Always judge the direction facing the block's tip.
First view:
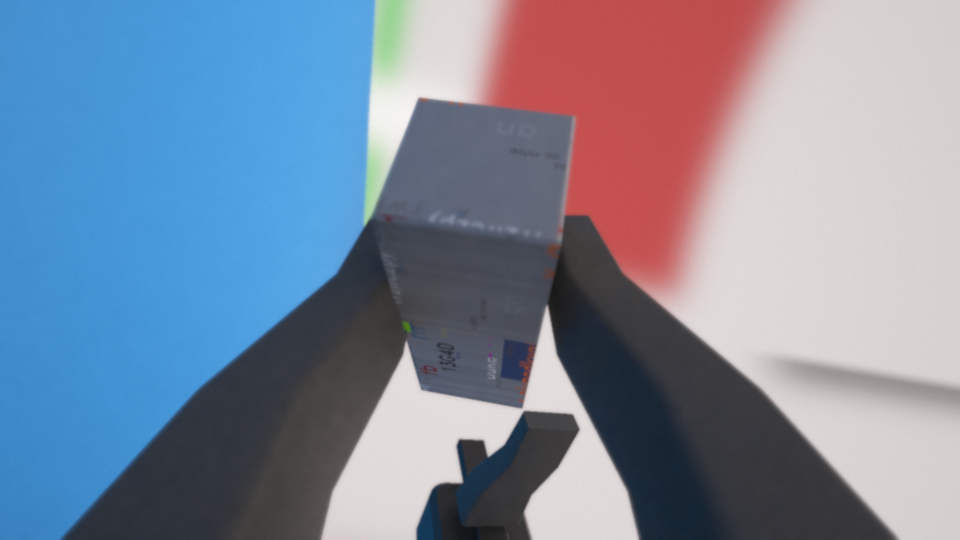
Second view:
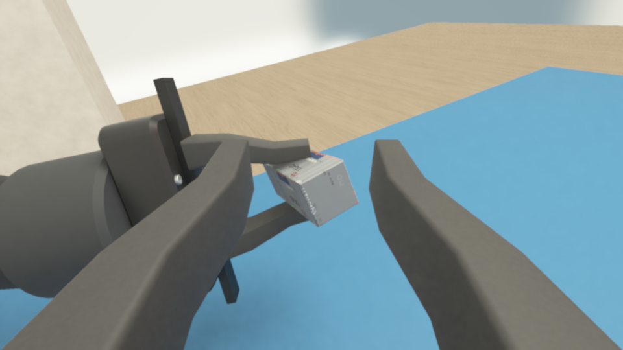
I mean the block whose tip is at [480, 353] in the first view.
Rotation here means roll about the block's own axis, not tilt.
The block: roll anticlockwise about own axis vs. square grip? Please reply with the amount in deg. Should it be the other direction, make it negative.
11

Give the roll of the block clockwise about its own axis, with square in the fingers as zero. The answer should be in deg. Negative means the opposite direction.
-11
